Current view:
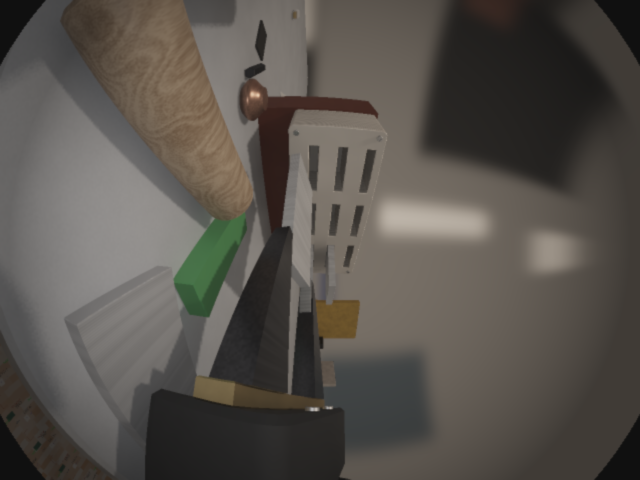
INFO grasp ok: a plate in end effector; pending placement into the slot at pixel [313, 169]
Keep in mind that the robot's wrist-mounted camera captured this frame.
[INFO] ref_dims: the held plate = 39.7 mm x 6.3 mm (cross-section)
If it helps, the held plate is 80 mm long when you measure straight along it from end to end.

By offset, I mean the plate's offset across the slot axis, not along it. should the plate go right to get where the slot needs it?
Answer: yes

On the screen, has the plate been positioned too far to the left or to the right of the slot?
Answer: It has been positioned too far to the left.

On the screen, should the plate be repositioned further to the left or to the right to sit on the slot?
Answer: It should be repositioned further to the right.

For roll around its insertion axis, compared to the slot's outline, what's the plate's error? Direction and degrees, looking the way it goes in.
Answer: Counterclockwise 13.6°

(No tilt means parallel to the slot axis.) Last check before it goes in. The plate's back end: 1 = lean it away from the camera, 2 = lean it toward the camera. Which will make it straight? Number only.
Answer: 2

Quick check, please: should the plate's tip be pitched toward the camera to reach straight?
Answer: No
